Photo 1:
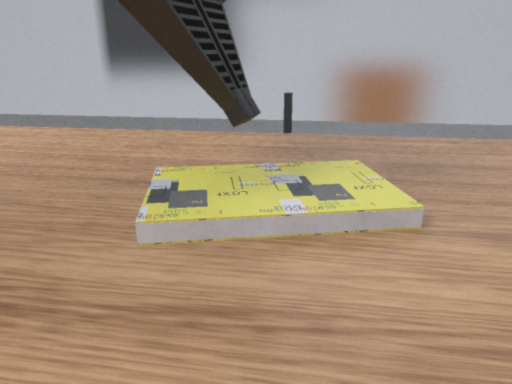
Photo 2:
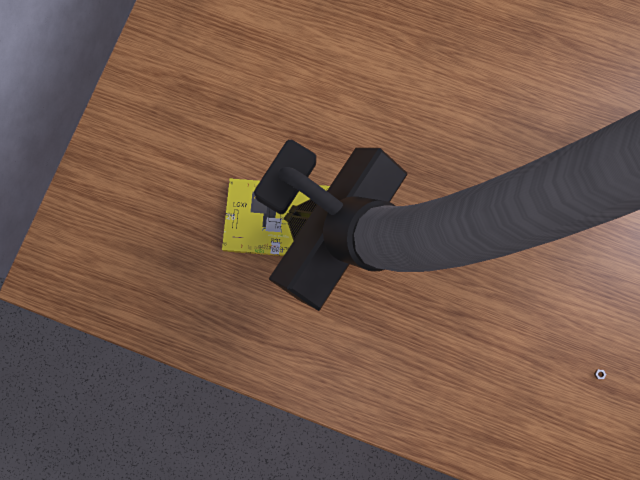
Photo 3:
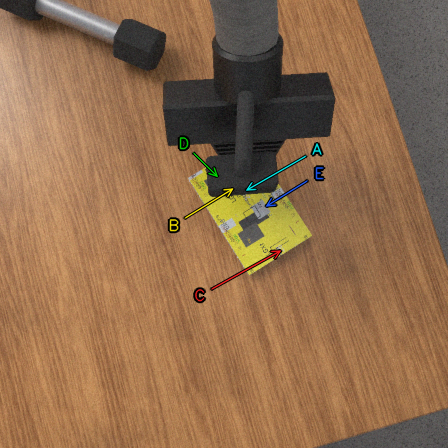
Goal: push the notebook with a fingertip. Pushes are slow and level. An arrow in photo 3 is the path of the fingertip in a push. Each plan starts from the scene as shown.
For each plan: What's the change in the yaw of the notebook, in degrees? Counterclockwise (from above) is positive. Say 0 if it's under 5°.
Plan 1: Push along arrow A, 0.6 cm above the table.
22
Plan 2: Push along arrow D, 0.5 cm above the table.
0
